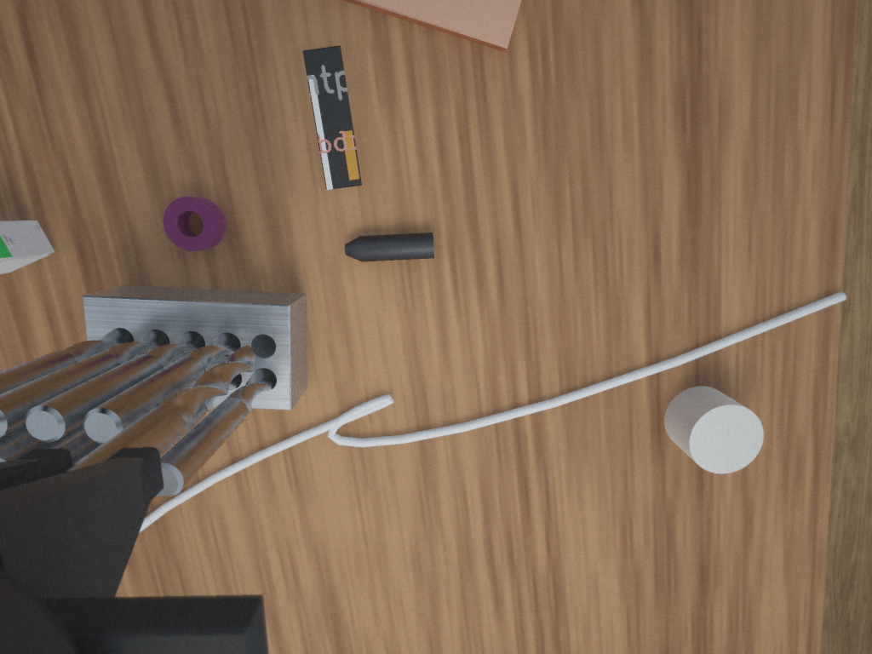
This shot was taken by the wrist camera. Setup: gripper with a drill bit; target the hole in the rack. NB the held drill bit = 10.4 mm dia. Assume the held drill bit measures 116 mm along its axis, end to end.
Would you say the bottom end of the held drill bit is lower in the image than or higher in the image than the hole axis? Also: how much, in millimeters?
0.1 mm higher

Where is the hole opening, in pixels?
(263, 346)

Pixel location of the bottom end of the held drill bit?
(248, 357)

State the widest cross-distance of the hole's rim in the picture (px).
25

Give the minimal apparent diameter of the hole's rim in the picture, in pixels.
23

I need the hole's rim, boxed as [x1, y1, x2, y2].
[251, 334, 276, 358]

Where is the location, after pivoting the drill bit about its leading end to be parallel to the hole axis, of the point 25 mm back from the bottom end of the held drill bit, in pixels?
(223, 377)
